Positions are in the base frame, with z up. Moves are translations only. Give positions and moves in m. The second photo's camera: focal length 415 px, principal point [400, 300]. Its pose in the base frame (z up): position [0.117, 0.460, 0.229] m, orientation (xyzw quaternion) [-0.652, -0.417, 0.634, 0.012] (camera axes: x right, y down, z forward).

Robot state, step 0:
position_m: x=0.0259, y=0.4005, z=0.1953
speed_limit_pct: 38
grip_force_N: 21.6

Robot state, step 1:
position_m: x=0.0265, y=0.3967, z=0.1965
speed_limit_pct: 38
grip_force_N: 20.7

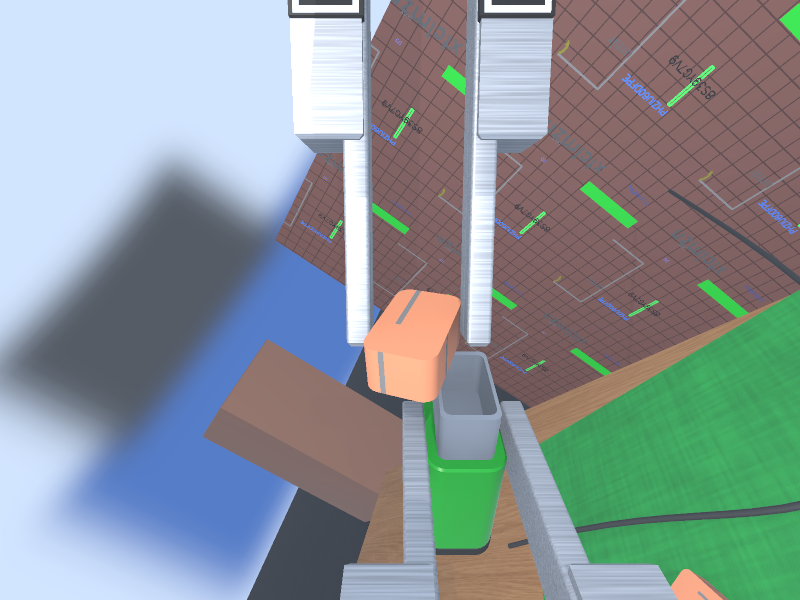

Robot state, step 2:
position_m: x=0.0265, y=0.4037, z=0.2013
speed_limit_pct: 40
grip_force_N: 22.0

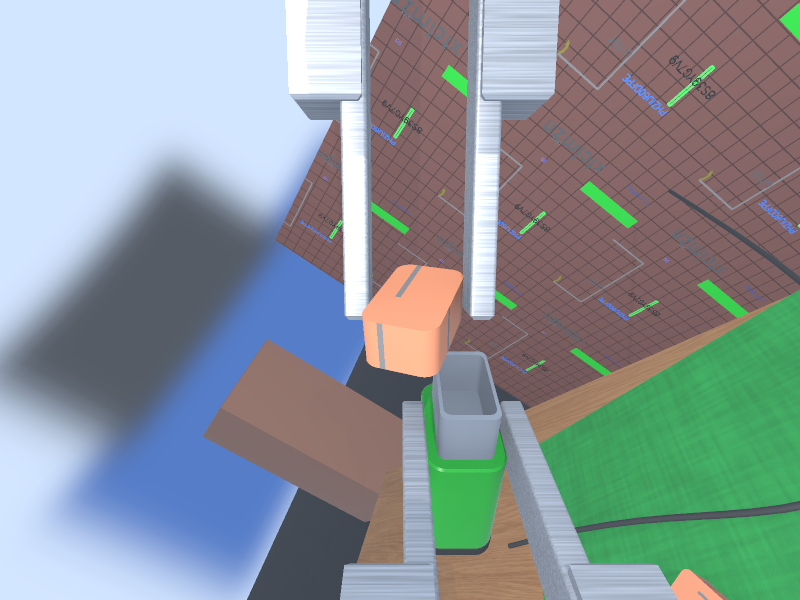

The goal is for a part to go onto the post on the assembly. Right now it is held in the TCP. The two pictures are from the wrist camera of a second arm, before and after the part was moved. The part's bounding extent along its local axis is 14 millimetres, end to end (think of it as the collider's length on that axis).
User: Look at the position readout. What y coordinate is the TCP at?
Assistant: 0.4037
